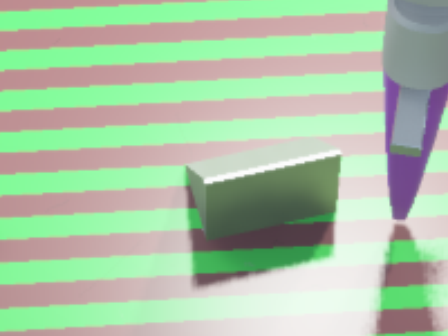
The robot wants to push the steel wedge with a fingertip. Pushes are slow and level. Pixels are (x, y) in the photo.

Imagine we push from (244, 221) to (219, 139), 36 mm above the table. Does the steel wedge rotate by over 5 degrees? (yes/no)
yes

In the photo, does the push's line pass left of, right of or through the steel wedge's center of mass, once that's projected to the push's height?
Left of it

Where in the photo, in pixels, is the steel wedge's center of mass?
(264, 180)

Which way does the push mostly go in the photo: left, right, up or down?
up
